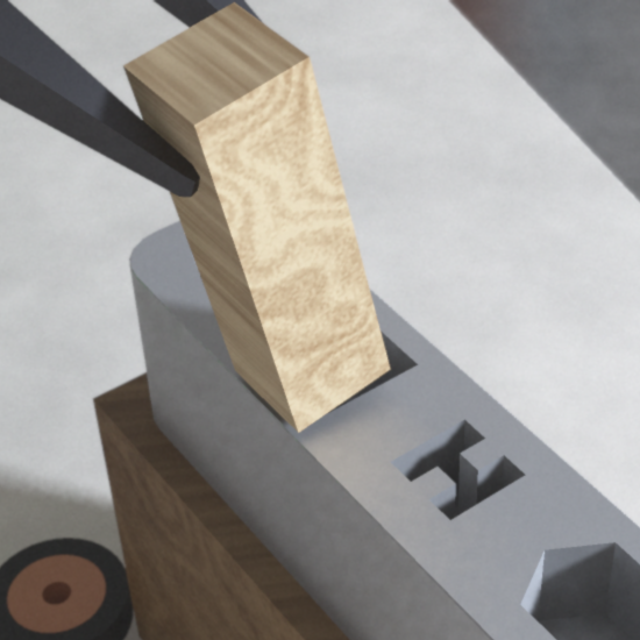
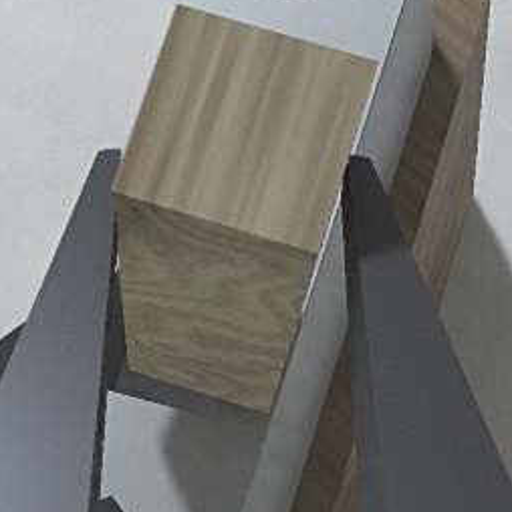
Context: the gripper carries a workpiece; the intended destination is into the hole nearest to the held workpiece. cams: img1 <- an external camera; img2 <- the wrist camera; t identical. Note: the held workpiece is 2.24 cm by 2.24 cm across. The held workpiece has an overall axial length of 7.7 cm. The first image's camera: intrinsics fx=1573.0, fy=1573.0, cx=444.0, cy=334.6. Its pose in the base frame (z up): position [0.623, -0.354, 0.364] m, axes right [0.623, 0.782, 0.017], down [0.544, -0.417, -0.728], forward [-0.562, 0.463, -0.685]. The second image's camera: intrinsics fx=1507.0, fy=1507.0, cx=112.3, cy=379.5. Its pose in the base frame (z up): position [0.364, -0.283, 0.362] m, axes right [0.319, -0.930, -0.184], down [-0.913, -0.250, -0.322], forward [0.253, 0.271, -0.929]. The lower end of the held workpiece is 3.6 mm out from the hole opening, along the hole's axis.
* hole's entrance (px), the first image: [340, 357]
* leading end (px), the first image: [312, 370]
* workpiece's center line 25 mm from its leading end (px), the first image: [284, 282]
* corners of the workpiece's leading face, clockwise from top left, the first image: [235, 370], [324, 311], [390, 369], [298, 432]
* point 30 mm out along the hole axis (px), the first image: [335, 243]
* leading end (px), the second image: [220, 324]
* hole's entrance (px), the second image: [166, 334]
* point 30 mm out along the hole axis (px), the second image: [134, 259]
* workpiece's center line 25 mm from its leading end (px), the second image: [226, 275]
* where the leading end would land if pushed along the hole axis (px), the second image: [223, 332]
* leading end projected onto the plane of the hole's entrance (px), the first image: [312, 382]
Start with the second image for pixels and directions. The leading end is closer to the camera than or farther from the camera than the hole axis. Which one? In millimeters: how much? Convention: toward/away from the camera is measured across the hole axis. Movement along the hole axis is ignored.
3 mm closer
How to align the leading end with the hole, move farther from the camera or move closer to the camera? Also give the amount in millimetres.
3 mm farther
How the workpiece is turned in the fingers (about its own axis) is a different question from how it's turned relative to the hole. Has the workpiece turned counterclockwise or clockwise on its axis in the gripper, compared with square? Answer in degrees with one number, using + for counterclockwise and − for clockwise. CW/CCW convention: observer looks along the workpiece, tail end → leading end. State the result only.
-16.1
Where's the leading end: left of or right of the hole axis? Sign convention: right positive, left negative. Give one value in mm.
8
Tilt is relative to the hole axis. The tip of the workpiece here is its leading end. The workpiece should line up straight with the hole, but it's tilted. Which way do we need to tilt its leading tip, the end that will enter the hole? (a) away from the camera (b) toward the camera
b
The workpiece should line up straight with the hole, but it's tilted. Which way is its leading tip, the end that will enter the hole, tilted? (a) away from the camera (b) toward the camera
a
